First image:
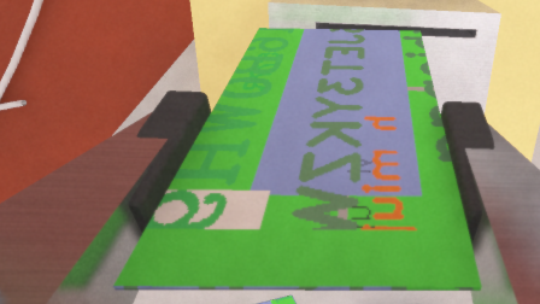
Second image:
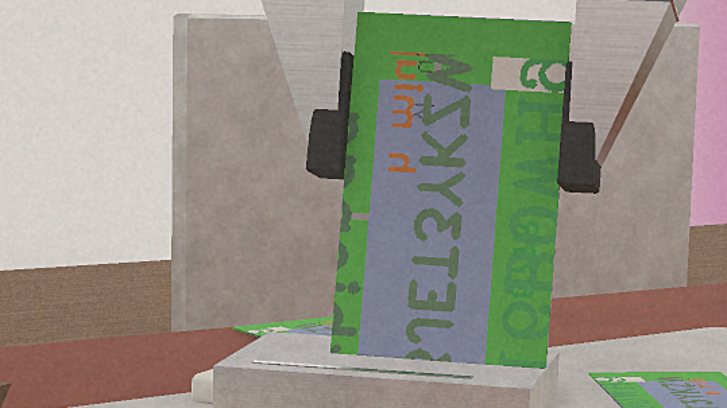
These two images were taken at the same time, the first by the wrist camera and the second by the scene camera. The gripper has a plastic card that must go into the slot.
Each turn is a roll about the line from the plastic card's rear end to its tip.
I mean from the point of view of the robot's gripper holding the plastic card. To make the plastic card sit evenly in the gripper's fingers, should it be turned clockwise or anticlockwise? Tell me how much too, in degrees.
clockwise, 2 deg
